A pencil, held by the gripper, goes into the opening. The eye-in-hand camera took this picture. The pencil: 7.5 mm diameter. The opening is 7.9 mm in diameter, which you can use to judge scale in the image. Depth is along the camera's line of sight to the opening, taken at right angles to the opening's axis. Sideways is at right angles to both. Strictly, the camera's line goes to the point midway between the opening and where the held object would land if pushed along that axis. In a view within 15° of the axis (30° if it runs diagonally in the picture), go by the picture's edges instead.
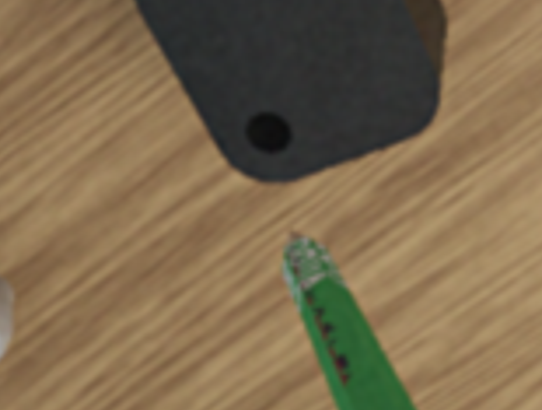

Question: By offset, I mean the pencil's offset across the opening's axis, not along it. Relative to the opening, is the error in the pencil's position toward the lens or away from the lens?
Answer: Away from the lens
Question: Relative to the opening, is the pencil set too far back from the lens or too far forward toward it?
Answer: Too far back from the lens, 7.1 mm.
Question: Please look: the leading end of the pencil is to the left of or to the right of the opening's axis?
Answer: Right
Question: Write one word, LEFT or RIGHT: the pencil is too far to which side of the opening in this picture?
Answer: RIGHT
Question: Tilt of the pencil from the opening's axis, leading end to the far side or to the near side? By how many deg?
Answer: 19.5 degrees to the far side
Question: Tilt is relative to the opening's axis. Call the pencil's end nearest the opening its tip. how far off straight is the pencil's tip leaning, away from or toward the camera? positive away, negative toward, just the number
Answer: +19.5°
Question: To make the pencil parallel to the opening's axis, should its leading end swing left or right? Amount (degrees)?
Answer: 10.3 degrees right
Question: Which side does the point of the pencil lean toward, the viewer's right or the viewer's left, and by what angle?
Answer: The viewer's left, 10.3°
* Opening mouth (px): (267, 134)
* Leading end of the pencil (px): (291, 231)
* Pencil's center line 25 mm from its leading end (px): (312, 276)
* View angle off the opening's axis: 27.4 degrees
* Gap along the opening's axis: 1.68 cm
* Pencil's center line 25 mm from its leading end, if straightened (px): (263, 317)
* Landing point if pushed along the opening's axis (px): (306, 184)
